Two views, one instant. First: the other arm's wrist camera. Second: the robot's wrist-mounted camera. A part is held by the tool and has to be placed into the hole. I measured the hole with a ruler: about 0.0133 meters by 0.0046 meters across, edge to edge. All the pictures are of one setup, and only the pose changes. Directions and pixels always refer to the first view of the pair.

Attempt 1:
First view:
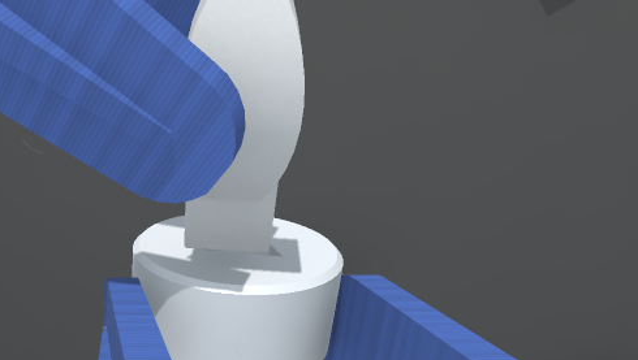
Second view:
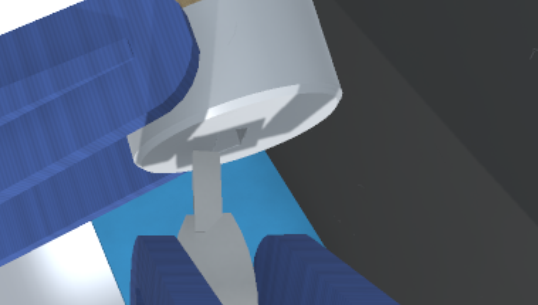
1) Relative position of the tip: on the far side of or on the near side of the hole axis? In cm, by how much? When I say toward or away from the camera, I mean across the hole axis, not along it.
near side, 0.48 cm
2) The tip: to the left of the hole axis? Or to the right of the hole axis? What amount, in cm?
left, 0.23 cm
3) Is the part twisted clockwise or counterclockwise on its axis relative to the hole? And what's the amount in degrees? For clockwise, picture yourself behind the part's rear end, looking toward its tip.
counterclockwise, 4°
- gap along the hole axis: 0.24 cm

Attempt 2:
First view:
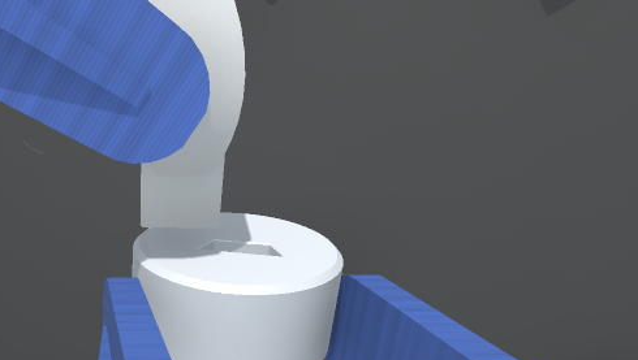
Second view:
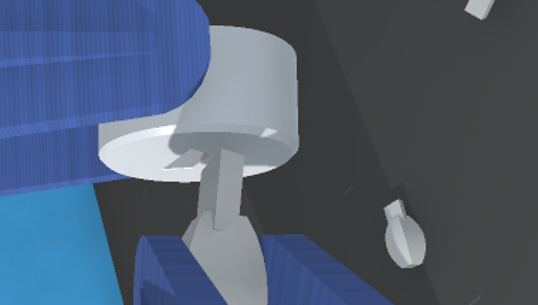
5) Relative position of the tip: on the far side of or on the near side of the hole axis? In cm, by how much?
far side, 0.24 cm
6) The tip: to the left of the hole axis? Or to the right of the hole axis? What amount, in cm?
left, 1.01 cm
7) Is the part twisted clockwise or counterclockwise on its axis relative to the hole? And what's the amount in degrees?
counterclockwise, 9°
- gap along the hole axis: 0.27 cm

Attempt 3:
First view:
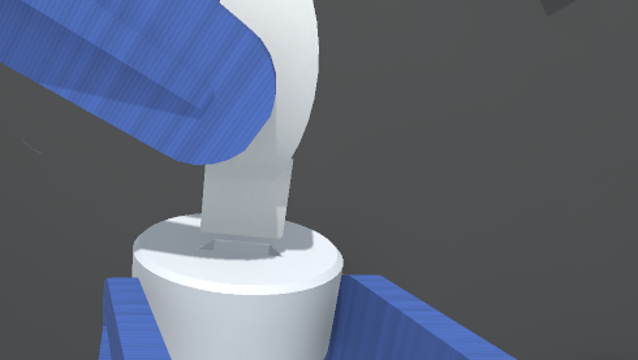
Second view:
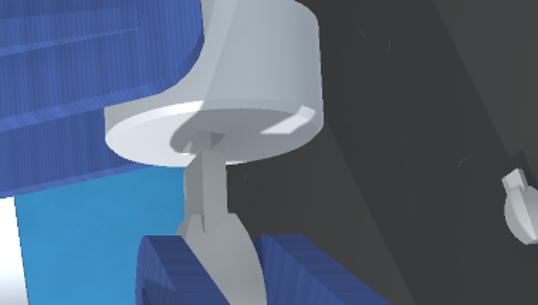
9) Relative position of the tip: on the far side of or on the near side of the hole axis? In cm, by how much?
0.00 cm
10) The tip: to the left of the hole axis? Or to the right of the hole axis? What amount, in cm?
left, 0.02 cm
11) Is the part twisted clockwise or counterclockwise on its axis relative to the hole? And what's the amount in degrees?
0°
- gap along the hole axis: 0.27 cm
